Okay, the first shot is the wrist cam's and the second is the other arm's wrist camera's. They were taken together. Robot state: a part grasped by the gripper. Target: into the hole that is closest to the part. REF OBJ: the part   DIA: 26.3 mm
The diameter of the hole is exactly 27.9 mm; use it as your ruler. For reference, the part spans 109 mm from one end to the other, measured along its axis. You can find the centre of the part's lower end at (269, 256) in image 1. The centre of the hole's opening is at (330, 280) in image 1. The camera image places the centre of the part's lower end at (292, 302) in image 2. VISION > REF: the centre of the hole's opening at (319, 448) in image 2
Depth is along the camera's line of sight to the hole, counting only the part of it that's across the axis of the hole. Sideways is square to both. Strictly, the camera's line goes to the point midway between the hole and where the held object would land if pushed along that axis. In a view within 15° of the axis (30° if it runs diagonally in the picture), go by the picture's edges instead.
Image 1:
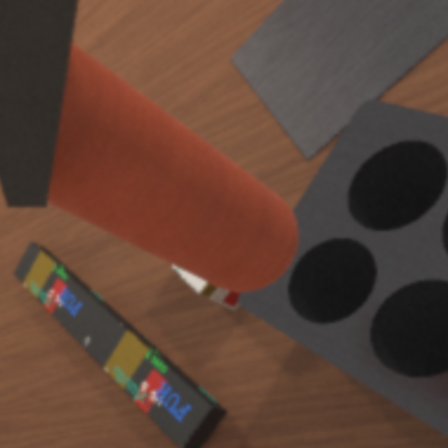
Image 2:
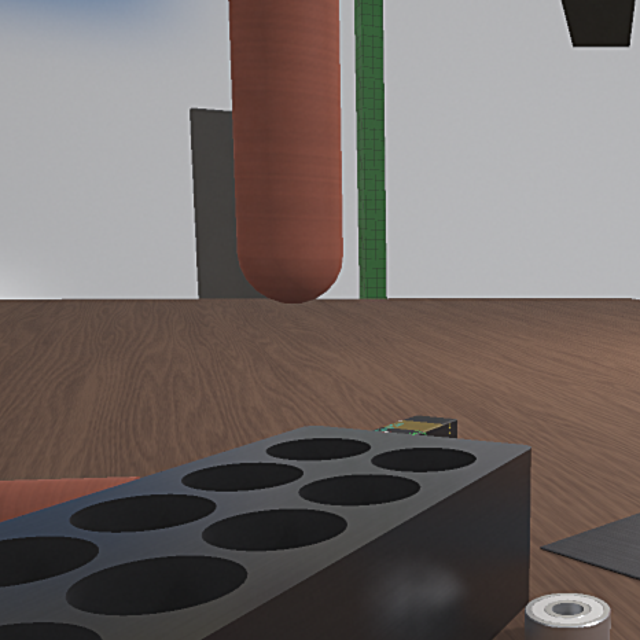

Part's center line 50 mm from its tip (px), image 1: (148, 182)
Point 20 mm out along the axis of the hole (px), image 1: (298, 261)
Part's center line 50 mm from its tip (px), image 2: (287, 107)
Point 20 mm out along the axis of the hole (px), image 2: (317, 377)
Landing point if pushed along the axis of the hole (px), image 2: (296, 452)
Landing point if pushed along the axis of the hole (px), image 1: (338, 297)

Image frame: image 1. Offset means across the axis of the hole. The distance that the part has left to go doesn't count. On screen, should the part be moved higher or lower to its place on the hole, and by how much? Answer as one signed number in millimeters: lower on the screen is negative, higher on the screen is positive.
+2.9 mm

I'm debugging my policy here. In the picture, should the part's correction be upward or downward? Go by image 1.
Upward

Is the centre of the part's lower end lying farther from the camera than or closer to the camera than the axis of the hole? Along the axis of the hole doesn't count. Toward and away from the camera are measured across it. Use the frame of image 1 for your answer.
Closer

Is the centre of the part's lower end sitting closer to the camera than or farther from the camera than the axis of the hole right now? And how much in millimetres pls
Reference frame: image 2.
Closer, 2.9 mm
